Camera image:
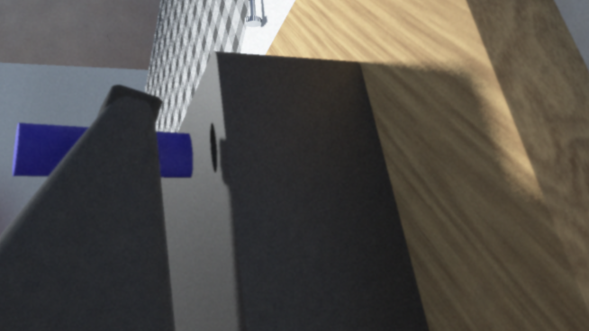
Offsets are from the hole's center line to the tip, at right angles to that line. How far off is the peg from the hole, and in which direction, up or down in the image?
1 mm down

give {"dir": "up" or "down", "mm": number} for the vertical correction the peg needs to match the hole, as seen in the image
{"dir": "up", "mm": 1}

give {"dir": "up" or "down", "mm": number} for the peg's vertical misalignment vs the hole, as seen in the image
{"dir": "down", "mm": 1}

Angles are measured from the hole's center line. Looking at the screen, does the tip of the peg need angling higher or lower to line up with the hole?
Higher

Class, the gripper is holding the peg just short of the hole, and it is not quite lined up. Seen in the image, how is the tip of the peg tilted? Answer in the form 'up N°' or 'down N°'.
down 3.8°

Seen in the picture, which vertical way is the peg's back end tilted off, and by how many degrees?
Up, 3.8°

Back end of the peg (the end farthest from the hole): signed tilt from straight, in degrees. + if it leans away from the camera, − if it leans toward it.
-7.3°

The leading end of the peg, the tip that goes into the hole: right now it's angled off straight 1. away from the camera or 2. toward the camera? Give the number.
1

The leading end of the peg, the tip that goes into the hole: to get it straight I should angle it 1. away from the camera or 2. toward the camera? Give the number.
2
